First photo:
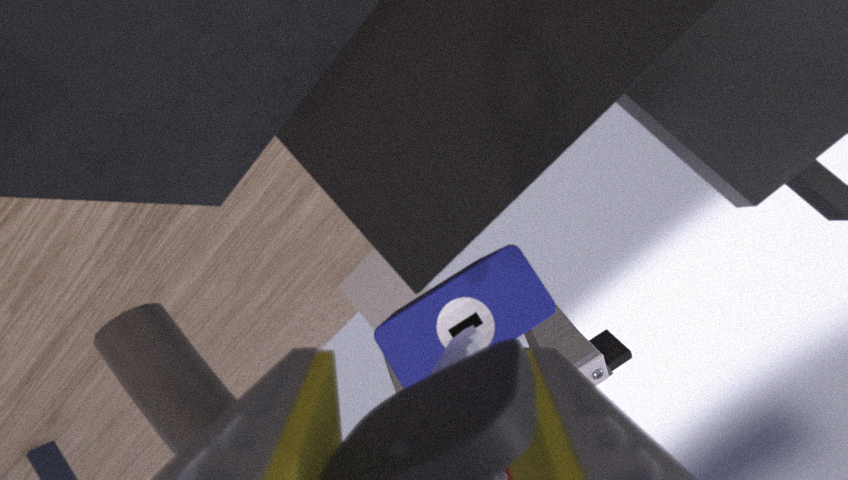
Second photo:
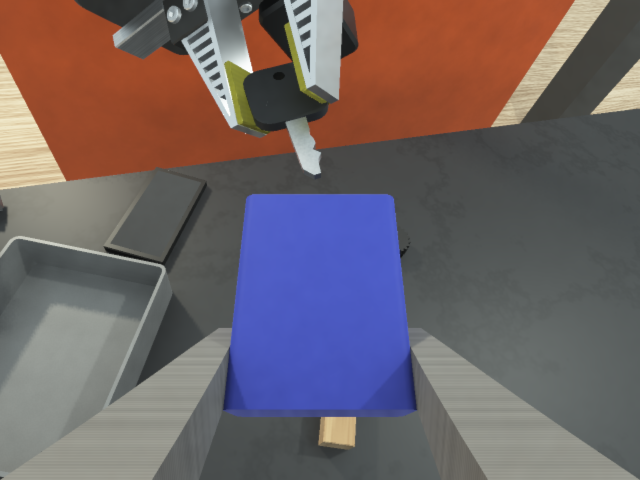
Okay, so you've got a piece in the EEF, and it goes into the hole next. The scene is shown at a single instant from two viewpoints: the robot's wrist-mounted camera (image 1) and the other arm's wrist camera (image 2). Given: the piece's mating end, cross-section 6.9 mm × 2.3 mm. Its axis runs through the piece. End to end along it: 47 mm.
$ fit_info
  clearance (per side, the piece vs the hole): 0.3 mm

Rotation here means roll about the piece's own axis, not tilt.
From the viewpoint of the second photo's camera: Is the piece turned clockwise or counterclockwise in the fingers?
Clockwise

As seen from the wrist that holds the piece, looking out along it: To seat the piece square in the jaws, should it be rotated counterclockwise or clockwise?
Clockwise
